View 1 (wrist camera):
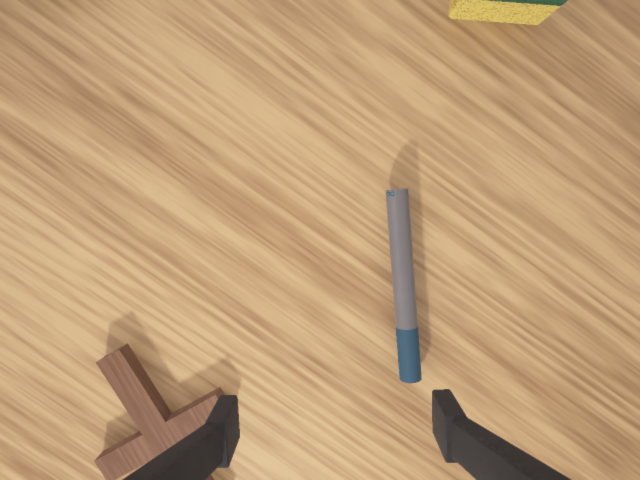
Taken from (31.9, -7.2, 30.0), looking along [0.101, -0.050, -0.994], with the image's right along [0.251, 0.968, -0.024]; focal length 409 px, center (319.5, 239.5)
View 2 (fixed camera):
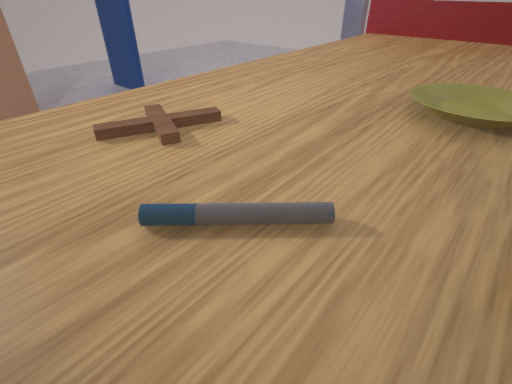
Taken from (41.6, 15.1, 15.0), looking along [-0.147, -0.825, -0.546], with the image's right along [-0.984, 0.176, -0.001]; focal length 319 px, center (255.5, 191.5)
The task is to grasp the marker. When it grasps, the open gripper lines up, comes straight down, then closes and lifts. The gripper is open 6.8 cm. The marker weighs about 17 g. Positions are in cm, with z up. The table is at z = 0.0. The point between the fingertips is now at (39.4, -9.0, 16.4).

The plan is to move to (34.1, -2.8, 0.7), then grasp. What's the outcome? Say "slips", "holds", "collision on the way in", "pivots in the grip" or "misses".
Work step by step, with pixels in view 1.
Open fingertips: (350, 211) and (446, 207)
Their height above the table: 0.7 cm
Way in: clear.
The fingers overlap it by 0.9 cm from their tips.
Width at the pads: 1.6 cm
Once gripped, the pads press on it head-on.
Weight: about 17 g
Center of mass: (403, 286), 5.6 cm horizontally from the middle of where it's gripped
The pads can hold that.
Answer: holds

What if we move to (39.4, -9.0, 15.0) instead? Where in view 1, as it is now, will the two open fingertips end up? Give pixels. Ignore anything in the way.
(246, 397) and (423, 393)

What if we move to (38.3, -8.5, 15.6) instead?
(247, 374) and (431, 369)
